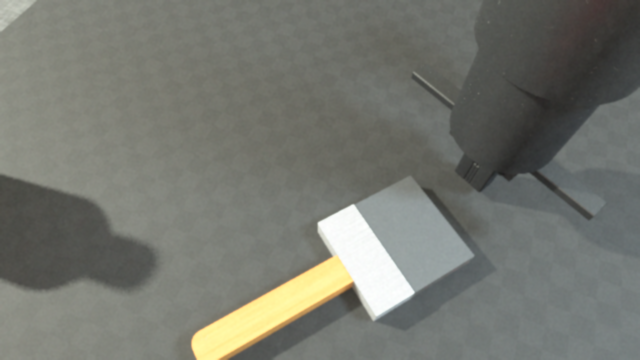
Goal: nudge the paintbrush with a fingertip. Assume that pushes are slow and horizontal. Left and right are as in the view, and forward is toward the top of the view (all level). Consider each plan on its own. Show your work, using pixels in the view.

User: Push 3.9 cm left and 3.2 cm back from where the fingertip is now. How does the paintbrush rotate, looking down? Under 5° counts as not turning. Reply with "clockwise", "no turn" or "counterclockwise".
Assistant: Center of mass: [357, 263]
Path: [473, 176] to [421, 219]
Looking along the push, its line passes 0.4 cm left of the center of mass.
That leaves almost no lever to turn it.
Answer: no turn

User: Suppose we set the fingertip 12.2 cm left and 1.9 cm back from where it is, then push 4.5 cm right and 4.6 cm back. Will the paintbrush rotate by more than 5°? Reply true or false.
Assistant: Center of mass: [357, 263]
Path: [291, 199] to [363, 267]
Looking along the push, its line passes 0.1 cm left of the center of mass.
That leaves almost no lever to turn it.
Answer: false
